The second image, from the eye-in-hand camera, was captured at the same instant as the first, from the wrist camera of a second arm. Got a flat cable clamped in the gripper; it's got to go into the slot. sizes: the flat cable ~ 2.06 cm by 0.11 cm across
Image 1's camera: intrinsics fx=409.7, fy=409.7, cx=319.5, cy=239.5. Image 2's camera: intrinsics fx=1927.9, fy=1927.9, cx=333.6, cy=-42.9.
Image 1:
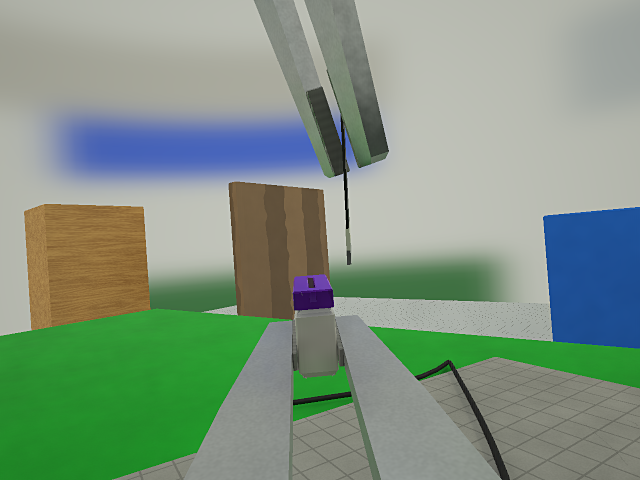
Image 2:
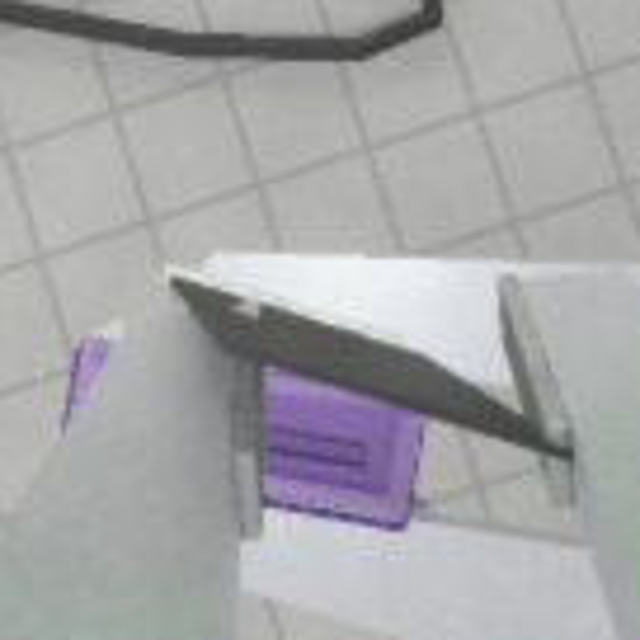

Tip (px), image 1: (349, 255)
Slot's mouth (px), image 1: (311, 282)
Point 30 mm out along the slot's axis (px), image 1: (303, 182)
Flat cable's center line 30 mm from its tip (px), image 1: (344, 152)
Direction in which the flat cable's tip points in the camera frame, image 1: [0.06, 0.98, 0.20]
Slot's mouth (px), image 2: (241, 437)
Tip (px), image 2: (281, 305)
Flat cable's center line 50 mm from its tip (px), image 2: (395, 396)
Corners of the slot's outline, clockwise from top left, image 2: (119, 403), (367, 449), (363, 471), (115, 425)
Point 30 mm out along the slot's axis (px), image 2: (220, 501)
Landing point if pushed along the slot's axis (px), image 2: (283, 298)
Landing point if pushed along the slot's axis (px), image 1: (351, 279)
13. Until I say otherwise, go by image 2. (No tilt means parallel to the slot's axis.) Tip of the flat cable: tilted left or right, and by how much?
Left by 9°
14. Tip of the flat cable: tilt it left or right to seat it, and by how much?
Right by 9°
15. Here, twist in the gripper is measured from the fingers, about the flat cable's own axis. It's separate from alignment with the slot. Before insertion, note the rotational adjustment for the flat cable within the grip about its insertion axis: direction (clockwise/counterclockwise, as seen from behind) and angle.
Counterclockwise, 24°
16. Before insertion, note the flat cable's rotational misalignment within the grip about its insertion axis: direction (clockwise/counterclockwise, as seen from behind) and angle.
Clockwise, 24°
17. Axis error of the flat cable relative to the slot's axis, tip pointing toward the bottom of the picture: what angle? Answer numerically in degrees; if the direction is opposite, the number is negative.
-1
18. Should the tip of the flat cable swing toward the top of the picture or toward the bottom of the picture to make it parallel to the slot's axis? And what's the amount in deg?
Down, 1°
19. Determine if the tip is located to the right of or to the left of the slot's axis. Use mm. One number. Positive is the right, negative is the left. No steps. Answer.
3.5
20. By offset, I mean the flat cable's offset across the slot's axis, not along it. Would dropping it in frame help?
Yes
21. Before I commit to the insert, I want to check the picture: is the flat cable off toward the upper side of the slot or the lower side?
It's off toward the upper side in the picture.
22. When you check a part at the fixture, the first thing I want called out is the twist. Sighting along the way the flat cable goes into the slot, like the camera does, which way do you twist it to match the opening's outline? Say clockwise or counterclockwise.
counterclockwise
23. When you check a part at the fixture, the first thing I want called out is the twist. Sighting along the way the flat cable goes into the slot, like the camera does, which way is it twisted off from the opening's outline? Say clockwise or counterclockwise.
clockwise
